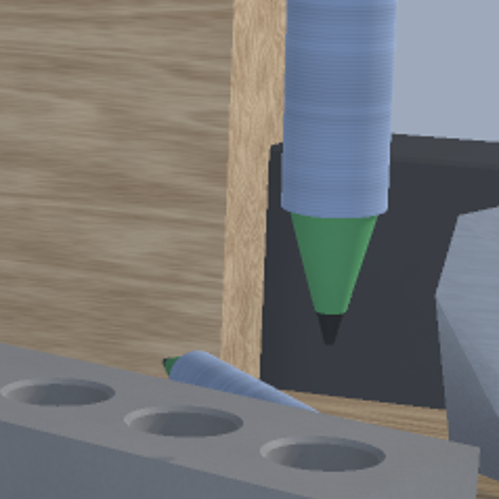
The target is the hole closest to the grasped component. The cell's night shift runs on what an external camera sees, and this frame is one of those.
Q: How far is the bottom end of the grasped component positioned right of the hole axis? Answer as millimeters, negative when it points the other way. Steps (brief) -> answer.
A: Lower end at (329, 343), hole at (322, 453)
Gap along the axis ≈ 15.5 mm
Pushed straight in, it lands at (323, 453)
Its miss has a component of 0.6 px right
Scale that way ≈ 7.21 px/mm
Offset = 0.6 / 7.21 = 0.1 mm
So: +0.1

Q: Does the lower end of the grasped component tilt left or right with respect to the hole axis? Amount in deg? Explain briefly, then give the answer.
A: Lower end at (329, 343)
30 mm back along its center line: (337, 124)
If it were straight, that would be at (341, 122)
The difference has a component of 3.7 px left
At about 7.59 px/mm, that's 3.7 / 7.59 = 0.5 mm
Its back end leans asin(0.5 / 30) = 1° that way, so its lower end points right
So: right, 1°
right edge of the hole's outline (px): (379, 456)
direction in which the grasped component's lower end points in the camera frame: [-0.03, 0.95, 0.32]
